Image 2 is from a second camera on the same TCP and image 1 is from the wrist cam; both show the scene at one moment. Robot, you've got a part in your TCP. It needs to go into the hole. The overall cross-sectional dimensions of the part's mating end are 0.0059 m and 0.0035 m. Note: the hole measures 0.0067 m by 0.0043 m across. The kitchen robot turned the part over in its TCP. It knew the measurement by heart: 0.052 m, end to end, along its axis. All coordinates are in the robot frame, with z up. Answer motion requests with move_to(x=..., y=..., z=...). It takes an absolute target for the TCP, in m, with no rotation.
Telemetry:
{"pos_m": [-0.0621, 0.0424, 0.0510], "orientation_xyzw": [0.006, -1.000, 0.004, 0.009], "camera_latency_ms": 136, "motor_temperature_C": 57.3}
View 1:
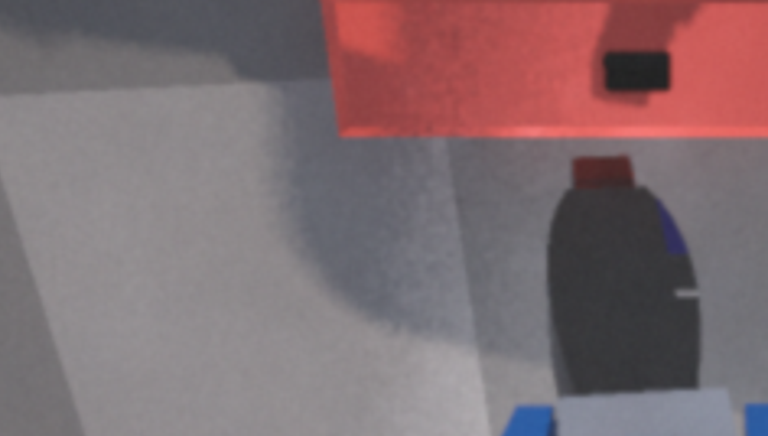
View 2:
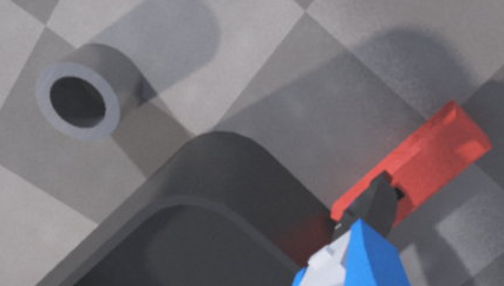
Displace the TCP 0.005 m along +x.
move_to(x=-0.0571, y=0.0424, z=0.0510)
